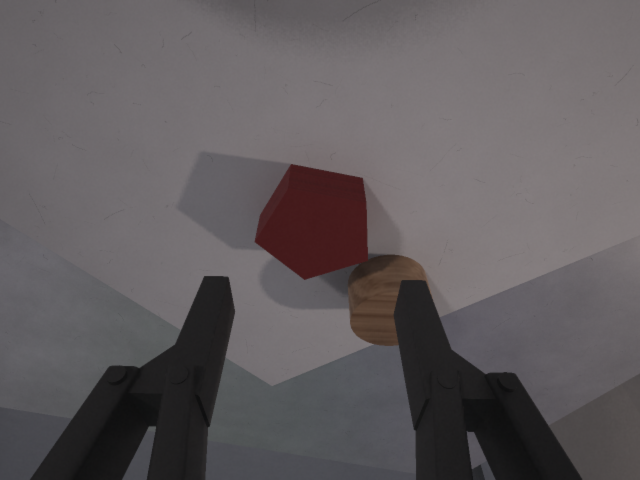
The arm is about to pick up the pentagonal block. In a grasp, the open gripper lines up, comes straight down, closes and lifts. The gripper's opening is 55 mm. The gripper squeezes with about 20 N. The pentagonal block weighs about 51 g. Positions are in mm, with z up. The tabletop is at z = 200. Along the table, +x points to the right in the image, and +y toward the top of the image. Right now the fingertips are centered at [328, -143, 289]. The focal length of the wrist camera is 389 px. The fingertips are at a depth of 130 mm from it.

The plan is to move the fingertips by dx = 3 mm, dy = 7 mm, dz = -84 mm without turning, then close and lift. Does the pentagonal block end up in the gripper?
No
